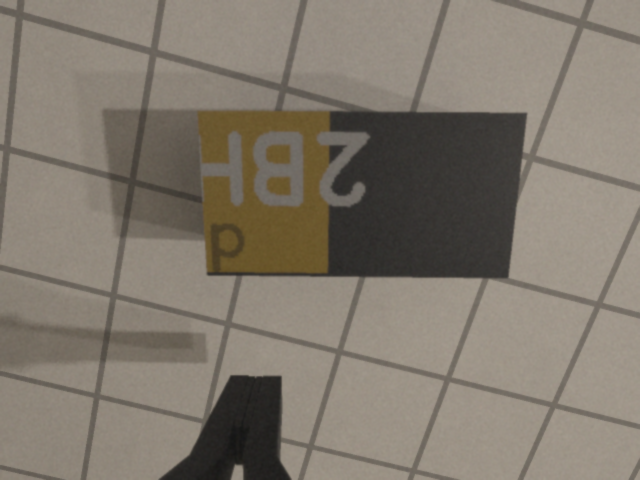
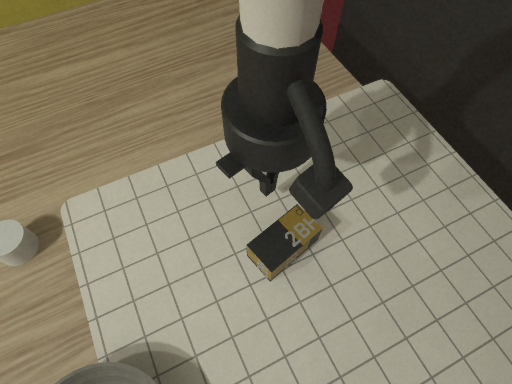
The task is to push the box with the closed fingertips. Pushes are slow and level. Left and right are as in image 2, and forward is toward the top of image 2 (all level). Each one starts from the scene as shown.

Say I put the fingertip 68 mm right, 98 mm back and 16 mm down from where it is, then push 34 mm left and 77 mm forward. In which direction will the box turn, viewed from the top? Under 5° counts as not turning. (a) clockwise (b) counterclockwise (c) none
b

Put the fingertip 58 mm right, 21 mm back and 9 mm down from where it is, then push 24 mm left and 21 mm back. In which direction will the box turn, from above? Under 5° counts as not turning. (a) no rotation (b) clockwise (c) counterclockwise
a

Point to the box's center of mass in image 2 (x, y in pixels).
(283, 242)

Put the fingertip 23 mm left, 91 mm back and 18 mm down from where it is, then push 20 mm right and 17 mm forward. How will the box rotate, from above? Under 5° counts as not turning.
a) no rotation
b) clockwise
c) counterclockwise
a

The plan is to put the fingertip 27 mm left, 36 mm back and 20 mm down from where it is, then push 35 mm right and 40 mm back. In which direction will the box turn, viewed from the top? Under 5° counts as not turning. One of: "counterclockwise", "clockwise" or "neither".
counterclockwise

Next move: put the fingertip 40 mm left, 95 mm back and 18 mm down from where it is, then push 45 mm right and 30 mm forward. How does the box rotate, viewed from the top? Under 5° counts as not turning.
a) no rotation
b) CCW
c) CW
a

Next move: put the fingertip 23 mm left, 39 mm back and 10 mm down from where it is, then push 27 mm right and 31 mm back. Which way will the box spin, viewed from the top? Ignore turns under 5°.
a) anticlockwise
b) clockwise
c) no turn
a

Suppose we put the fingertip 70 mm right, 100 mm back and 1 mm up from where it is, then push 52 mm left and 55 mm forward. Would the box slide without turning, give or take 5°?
No

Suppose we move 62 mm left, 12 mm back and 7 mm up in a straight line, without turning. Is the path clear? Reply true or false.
true

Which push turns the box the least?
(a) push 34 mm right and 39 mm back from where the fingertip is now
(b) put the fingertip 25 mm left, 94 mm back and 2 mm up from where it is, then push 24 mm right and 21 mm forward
(b)
